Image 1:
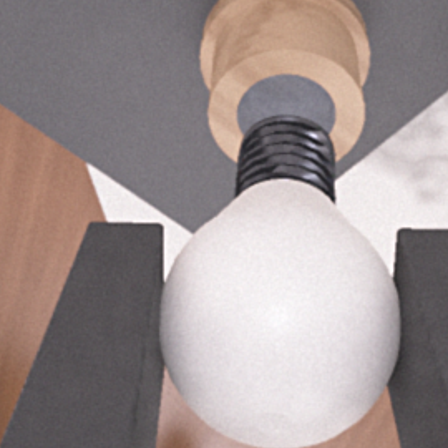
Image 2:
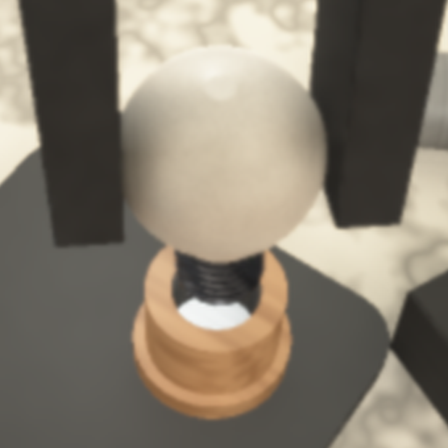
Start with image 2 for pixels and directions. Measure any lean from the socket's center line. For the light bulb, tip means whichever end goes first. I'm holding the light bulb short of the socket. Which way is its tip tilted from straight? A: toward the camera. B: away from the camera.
B

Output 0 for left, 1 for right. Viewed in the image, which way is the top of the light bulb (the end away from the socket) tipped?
0

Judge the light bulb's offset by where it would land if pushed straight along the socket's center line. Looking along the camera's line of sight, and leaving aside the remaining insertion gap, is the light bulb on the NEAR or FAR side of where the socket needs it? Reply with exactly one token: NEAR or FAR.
NEAR
